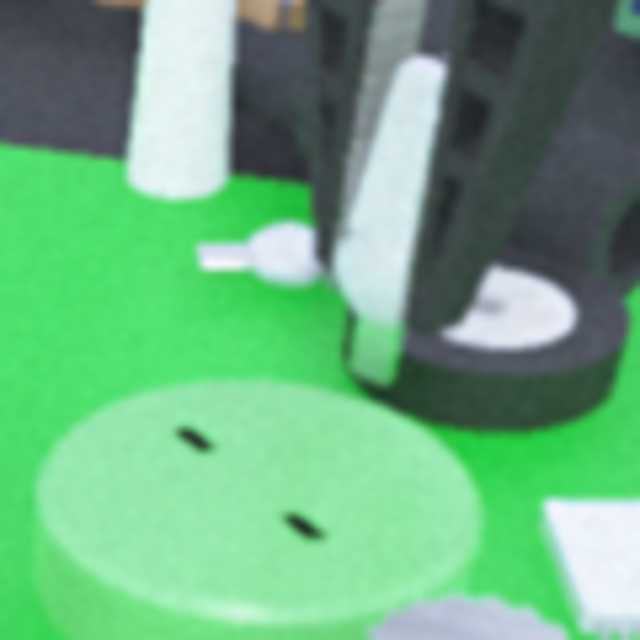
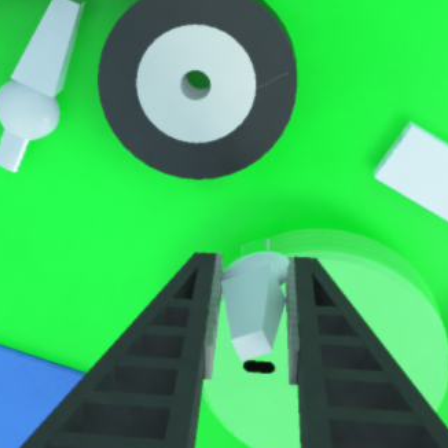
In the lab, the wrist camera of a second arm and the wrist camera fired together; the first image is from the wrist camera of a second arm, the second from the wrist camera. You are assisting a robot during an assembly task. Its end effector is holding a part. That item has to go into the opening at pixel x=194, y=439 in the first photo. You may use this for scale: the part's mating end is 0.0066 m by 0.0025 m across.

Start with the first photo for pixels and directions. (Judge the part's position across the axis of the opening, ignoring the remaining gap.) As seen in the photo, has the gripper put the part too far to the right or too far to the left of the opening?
It has put it too far to the right.
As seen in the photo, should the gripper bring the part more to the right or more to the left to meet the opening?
It should bring it more to the left.
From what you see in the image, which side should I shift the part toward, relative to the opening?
The left
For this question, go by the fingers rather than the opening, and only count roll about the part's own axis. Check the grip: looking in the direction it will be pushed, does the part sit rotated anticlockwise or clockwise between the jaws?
It sits rotated anticlockwise between the jaws.
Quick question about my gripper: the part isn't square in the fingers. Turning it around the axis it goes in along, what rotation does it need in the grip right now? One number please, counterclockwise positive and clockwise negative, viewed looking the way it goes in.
-24°
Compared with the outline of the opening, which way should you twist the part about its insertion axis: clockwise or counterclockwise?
Twist it clockwise.
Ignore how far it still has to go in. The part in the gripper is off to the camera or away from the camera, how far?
Away from the camera, 21 mm.
